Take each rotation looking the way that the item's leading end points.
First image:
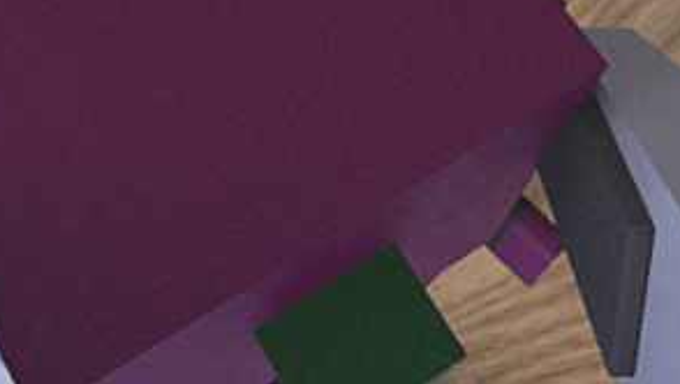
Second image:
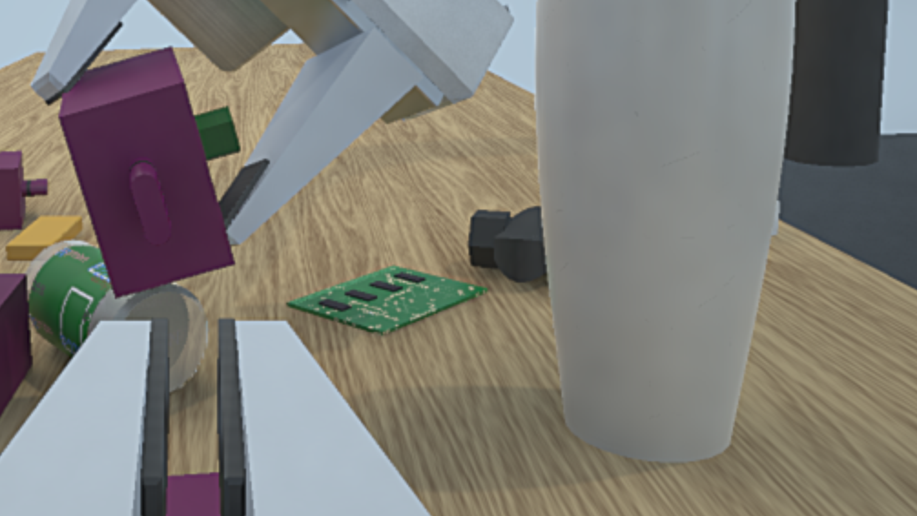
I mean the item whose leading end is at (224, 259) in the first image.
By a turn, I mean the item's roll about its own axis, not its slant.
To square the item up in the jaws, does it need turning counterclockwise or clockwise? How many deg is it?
clockwise, 31°
